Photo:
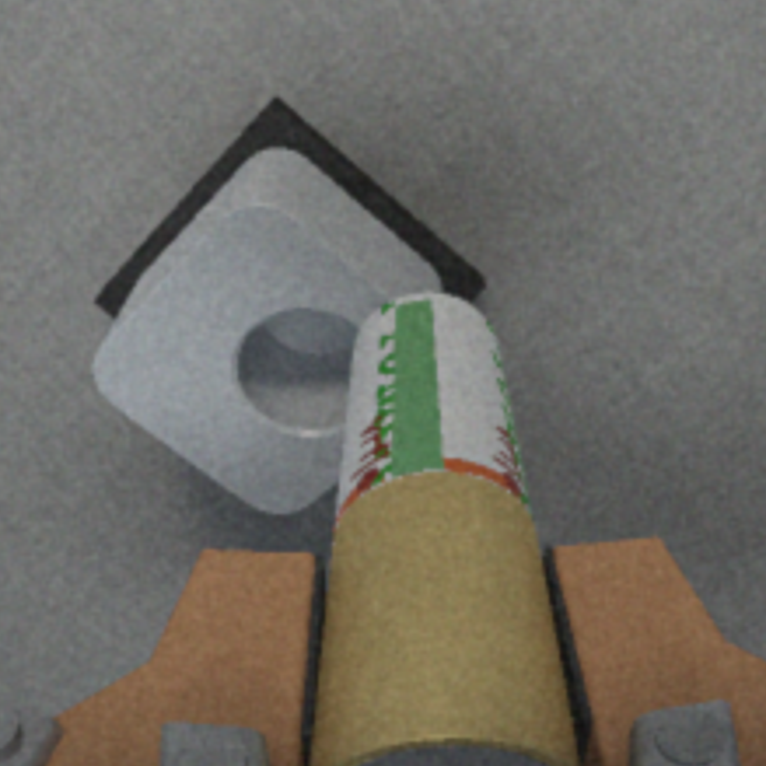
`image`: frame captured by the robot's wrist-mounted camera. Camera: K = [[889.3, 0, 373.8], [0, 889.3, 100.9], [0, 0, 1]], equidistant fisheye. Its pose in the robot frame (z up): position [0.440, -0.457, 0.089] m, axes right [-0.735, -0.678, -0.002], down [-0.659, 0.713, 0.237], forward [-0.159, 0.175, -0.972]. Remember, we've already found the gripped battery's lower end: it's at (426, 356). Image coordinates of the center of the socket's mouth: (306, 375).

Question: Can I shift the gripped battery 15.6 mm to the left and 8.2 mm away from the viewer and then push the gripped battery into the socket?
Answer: Yes. It's already straight, so go ahead.
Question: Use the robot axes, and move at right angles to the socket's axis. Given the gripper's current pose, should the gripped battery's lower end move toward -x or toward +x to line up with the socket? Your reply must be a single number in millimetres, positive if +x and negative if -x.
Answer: +6.4
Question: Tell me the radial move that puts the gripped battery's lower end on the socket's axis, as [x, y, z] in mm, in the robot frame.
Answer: [6.4, 16.4, 0.0]
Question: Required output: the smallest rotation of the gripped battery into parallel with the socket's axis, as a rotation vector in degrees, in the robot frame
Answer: [0, -2, 0]
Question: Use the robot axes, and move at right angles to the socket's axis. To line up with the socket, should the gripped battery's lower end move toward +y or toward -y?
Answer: +y
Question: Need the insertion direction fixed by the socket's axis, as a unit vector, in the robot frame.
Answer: [0.00, 0.00, -1.00]
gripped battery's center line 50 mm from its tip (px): (439, 657)
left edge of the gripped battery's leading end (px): (353, 354)
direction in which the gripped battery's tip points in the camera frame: [0.03, -0.22, 0.97]
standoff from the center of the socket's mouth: 8.1 mm
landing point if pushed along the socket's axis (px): (423, 326)
